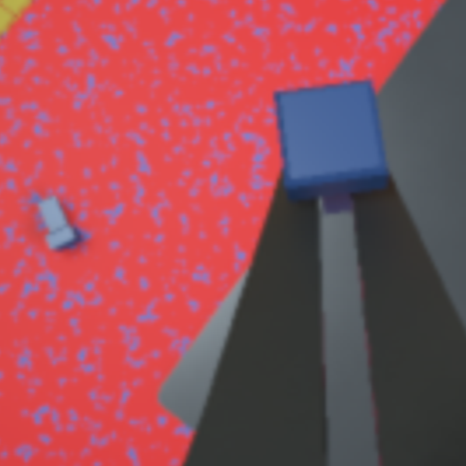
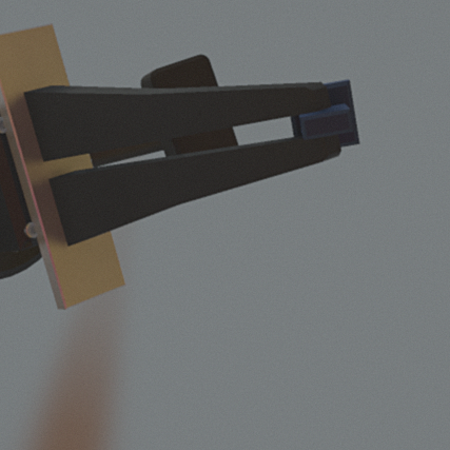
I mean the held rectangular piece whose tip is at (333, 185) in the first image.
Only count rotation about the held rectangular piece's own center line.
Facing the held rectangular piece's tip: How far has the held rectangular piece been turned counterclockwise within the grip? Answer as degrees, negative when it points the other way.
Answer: -4.2

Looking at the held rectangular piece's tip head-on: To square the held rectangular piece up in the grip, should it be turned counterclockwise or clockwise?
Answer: counterclockwise

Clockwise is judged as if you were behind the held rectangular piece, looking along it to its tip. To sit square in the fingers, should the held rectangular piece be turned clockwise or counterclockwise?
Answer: clockwise

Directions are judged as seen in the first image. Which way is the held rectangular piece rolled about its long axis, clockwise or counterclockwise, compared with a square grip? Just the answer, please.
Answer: counterclockwise
